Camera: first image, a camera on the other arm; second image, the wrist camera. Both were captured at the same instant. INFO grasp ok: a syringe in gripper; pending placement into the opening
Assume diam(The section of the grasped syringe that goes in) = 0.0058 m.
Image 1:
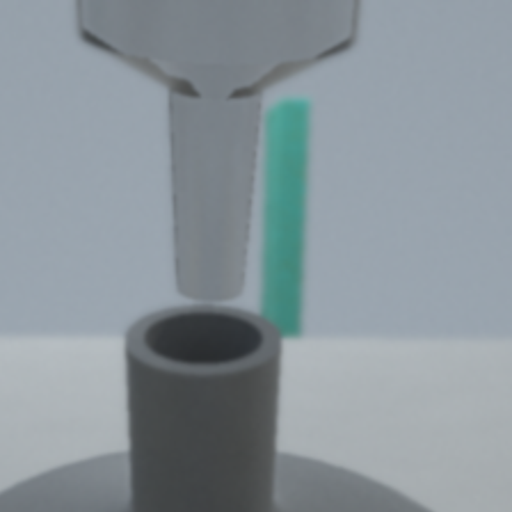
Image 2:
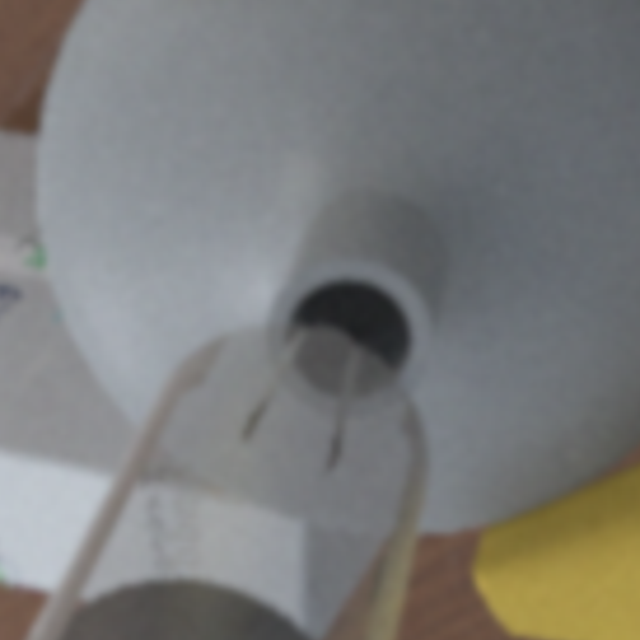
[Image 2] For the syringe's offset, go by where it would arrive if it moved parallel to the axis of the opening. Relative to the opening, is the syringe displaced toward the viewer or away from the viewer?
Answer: Away from the viewer

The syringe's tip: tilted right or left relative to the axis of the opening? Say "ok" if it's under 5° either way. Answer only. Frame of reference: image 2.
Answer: ok

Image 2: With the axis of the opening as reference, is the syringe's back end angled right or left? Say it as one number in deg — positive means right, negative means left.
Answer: -1
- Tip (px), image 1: (209, 288)
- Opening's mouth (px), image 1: (203, 337)
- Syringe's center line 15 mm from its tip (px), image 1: (216, 49)
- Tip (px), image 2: (321, 360)
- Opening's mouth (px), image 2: (348, 339)
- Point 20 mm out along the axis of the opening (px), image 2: (309, 469)
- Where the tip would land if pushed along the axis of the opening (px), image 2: (327, 343)
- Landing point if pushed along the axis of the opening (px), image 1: (209, 328)
